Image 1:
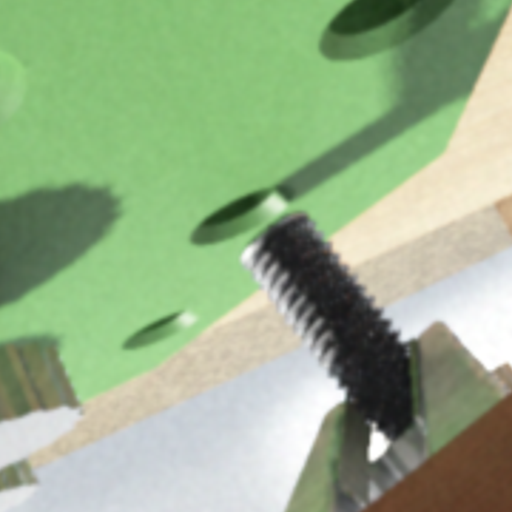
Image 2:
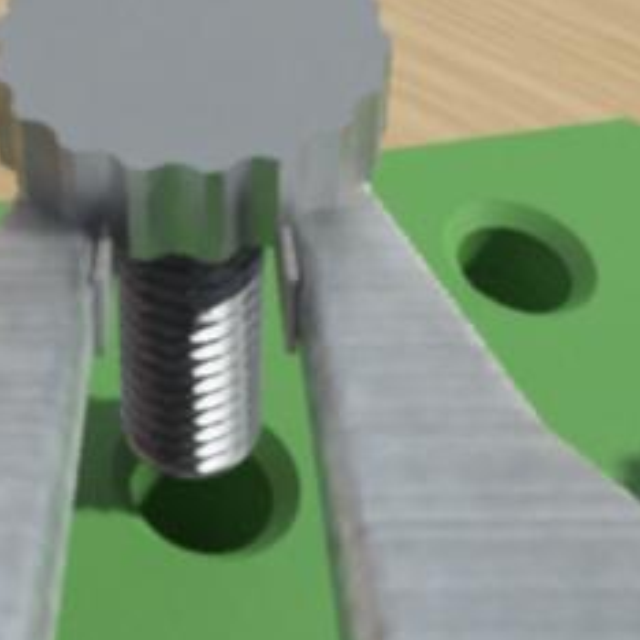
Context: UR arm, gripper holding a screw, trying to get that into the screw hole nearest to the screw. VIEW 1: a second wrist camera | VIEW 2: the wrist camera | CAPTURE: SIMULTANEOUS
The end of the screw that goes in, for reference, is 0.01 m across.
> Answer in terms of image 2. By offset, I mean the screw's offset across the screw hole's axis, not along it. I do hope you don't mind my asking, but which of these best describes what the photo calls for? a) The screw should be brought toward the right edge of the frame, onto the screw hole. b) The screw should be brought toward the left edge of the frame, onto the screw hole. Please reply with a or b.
a
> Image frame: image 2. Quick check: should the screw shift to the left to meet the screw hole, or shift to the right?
It should shift to the right.
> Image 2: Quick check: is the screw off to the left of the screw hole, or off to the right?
It's off to the left.
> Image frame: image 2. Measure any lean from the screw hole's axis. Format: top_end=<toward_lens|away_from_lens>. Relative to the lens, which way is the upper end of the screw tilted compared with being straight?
top_end=toward_lens
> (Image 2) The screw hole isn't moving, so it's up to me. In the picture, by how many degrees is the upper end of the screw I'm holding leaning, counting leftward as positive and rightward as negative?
10.4°
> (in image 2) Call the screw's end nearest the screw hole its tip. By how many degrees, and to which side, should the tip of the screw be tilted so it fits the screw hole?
10.4° to the left
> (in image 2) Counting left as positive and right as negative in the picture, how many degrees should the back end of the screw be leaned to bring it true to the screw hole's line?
-10.4°
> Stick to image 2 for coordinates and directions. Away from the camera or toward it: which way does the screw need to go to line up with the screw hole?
toward
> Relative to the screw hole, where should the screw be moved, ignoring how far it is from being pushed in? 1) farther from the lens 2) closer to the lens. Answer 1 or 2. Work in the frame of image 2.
2
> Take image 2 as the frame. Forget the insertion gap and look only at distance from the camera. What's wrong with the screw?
Too far from the camera.
